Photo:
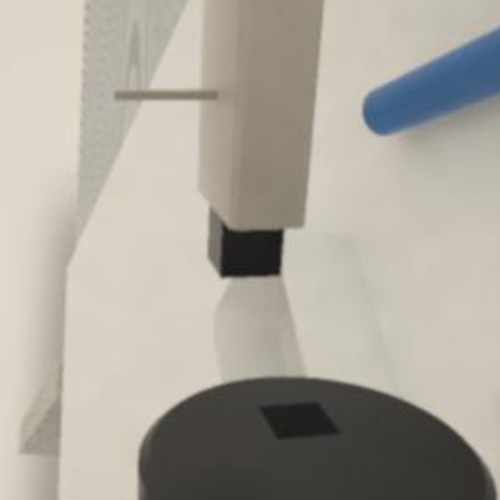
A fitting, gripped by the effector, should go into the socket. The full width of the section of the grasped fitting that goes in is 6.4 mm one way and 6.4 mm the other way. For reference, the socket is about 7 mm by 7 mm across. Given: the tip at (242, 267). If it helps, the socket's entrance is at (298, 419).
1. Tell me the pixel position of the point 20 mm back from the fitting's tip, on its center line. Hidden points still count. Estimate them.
(254, 68)

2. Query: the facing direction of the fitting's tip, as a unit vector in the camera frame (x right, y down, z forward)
[-0.01, 0.92, 0.40]

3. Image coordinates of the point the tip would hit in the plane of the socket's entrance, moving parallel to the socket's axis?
(235, 400)

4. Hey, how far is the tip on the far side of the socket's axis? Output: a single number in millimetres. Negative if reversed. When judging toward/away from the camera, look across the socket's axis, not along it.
+3.3

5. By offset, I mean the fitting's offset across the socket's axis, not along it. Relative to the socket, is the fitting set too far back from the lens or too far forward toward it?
Too far back from the lens, 3.3 mm.

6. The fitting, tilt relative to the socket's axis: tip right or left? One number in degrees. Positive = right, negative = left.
0

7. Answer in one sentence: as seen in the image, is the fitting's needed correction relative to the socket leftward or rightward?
Its needed correction is rightward.

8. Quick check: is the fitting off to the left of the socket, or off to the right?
It's off to the left.

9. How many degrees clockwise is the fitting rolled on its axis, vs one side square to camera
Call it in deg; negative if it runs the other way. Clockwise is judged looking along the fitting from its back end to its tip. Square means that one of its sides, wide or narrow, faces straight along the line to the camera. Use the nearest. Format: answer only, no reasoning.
-15

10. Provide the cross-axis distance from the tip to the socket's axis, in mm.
7.8 mm
